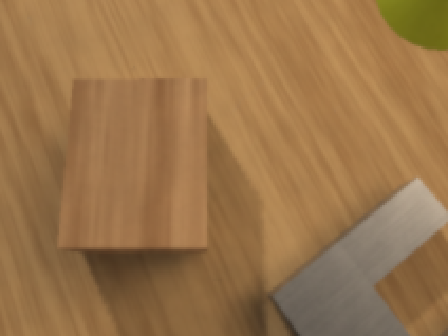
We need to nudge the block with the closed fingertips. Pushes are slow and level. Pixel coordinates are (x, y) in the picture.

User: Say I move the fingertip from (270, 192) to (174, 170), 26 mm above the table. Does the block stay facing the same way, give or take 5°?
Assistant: Yes.
